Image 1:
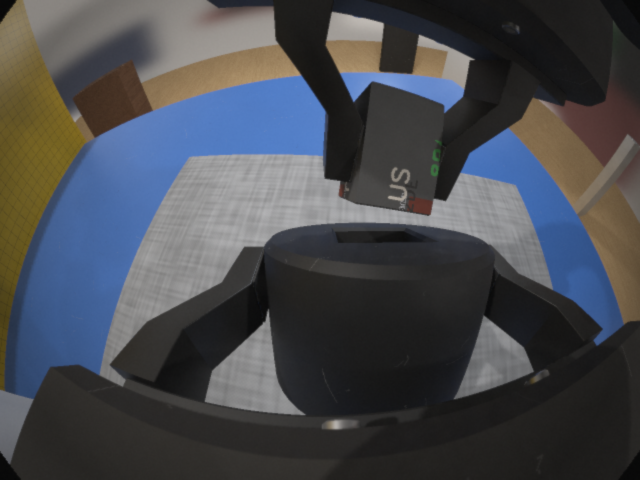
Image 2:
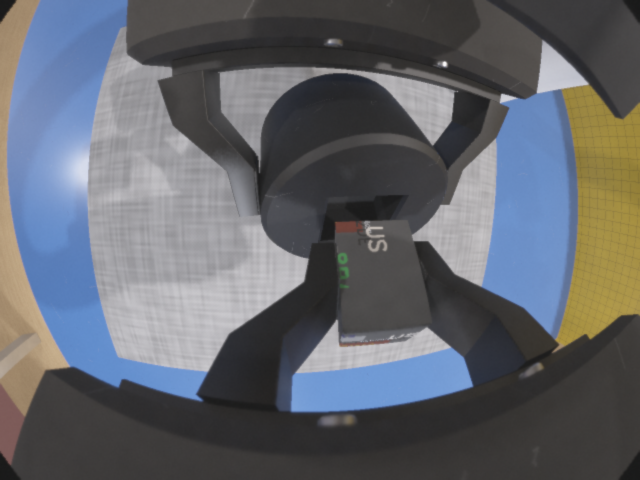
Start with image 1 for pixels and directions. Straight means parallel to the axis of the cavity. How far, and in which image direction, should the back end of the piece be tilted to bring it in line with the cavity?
9° to the left
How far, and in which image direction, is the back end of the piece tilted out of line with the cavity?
9° to the right
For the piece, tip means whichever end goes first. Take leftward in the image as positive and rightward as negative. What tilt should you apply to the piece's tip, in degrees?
-9°
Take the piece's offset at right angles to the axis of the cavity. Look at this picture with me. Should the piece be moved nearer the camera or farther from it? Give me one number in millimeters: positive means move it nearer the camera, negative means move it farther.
-2.0 mm
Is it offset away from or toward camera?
Toward
